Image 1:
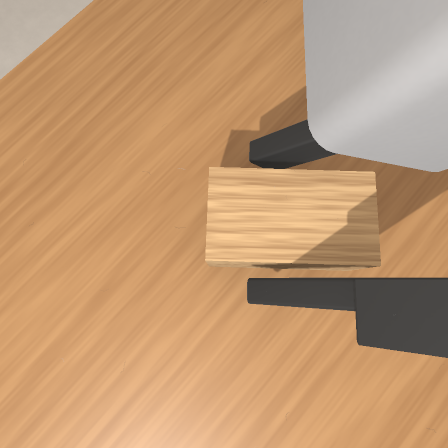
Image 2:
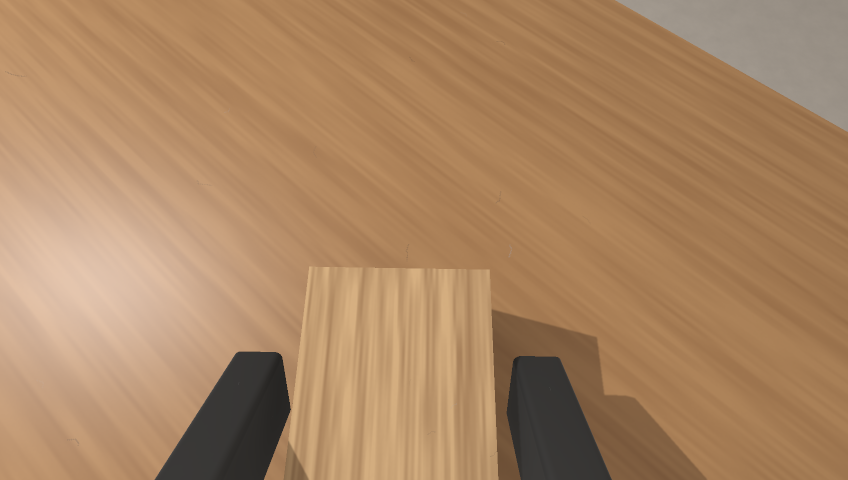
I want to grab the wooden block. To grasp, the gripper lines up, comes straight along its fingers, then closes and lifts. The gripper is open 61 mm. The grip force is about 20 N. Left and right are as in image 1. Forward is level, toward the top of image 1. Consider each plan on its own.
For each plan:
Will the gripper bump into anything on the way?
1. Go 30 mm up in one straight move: No.
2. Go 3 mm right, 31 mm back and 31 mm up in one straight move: Yes.
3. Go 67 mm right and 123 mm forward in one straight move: Yes.
